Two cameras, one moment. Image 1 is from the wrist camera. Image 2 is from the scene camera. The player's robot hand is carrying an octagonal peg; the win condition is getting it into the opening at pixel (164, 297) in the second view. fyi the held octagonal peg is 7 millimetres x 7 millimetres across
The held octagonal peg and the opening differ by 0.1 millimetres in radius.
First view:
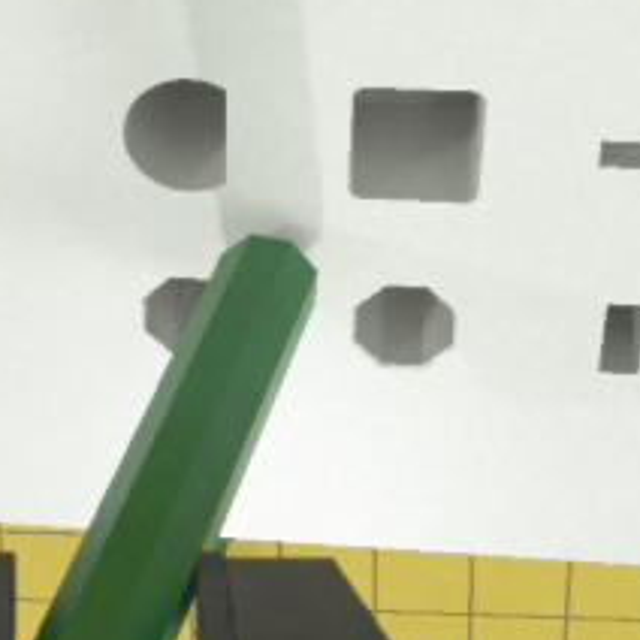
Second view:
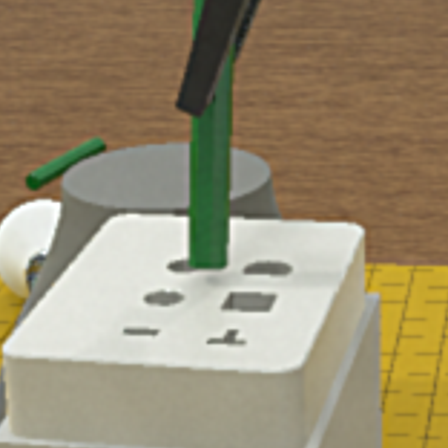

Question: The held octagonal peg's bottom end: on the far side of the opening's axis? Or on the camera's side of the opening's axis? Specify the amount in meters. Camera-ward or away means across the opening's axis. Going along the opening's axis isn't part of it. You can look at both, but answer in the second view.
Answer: 0.0079 m to the far side
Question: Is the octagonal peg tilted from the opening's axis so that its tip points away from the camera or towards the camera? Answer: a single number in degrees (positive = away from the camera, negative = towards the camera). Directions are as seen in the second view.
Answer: -10
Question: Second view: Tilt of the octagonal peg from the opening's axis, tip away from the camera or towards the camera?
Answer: Towards
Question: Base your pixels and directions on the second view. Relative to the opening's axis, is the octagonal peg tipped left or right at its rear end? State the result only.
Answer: Right
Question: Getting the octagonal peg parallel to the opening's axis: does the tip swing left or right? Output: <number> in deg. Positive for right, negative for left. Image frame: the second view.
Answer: +4
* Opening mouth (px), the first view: [403, 328]
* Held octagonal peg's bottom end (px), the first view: [269, 275]
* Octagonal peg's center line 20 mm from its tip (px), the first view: [193, 445]
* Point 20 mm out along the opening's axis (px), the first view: [398, 511]
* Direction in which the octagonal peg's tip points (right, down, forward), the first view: [0.30, -0.56, 0.77]
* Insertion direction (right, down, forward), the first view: [0.13, -0.60, 0.79]
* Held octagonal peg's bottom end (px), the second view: [207, 266]
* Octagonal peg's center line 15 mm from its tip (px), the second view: [209, 185]
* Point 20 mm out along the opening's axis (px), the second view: [158, 191]
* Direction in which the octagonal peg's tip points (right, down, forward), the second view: [-0.02, 0.98, 0.18]
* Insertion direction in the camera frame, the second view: [0.04, 0.94, 0.34]
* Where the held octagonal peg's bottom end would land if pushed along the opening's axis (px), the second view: [208, 279]
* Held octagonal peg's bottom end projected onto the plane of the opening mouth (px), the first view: [272, 256]
